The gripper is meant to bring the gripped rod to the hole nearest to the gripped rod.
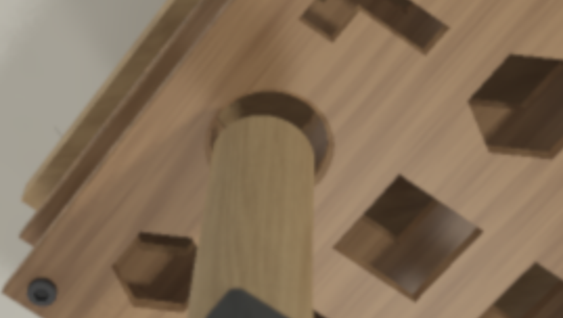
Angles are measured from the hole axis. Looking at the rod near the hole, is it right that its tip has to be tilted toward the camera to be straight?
No
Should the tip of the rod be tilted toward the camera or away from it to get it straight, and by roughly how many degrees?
Away from the camera, 5°
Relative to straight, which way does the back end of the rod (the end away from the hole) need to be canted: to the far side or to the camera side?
Camera side
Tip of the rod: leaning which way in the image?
Right
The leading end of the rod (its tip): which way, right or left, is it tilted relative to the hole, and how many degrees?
Right, 5°
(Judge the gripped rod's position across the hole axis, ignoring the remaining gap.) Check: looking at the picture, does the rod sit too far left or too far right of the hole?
Too far left
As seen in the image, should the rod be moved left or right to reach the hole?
Right
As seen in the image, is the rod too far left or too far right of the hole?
Too far left
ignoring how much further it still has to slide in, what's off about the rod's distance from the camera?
it's too close
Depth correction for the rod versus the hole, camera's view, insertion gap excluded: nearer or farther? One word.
farther
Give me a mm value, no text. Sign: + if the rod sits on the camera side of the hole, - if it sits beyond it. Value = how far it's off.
4.9
